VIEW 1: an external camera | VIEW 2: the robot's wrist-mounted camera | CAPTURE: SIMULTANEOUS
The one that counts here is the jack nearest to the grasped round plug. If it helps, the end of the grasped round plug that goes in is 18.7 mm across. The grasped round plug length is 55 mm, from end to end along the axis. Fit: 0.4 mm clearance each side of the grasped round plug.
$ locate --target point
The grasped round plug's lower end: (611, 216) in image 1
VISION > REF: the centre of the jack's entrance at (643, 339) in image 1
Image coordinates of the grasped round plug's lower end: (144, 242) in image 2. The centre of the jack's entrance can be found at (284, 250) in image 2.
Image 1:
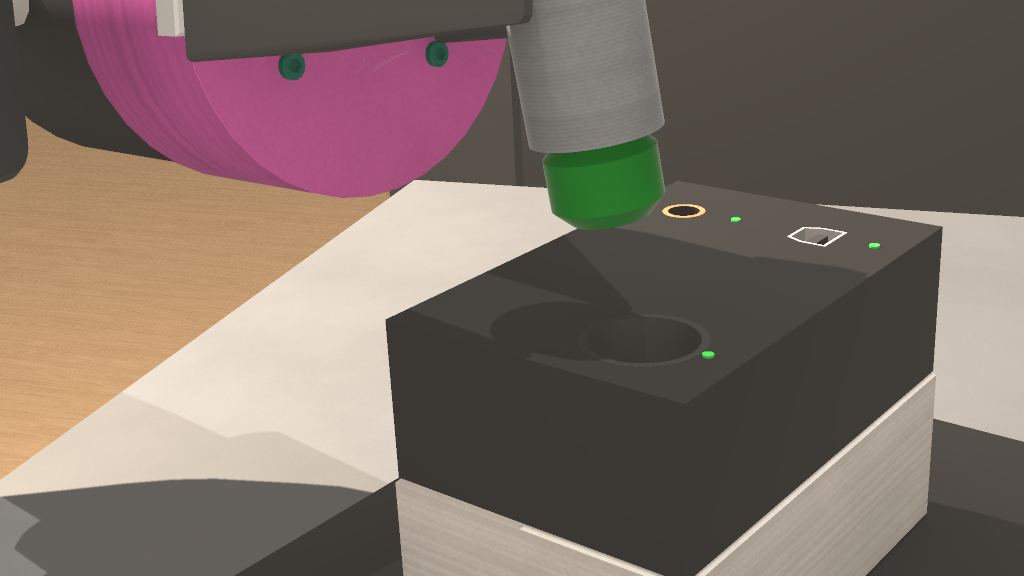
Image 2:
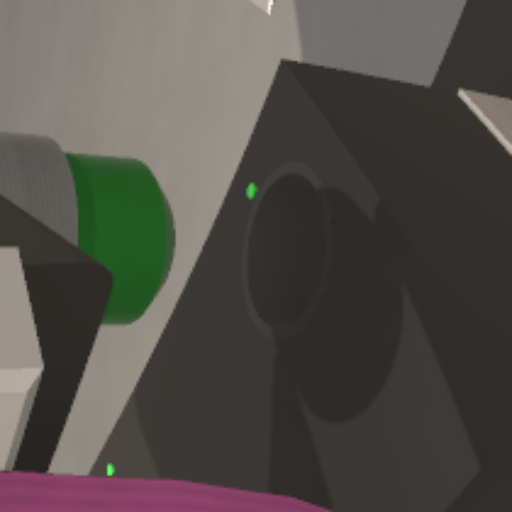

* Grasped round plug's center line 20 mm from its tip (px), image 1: (589, 97)
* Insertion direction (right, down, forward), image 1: [0.05, 0.93, 0.36]
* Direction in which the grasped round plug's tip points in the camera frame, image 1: [0.19, 0.93, 0.30]
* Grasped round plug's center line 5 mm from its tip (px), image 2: (106, 240)
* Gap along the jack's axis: 21.6 mm
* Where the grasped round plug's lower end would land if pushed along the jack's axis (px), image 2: (303, 258)
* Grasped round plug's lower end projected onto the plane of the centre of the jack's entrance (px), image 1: (613, 338)
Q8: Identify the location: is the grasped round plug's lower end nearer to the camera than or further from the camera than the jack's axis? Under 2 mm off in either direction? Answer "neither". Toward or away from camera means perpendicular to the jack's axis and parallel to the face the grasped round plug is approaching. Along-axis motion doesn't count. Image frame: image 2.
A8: Nearer
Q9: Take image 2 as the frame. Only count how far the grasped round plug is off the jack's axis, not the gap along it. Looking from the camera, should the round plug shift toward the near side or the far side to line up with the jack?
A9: Far side
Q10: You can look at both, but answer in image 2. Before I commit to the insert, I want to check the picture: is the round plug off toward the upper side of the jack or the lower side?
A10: It's off toward the lower side in the picture.
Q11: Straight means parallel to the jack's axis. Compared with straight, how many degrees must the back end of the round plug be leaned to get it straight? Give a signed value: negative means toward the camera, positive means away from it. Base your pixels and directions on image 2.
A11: +8.2°
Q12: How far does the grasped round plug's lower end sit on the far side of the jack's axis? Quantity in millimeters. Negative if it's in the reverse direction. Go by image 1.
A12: 0.5
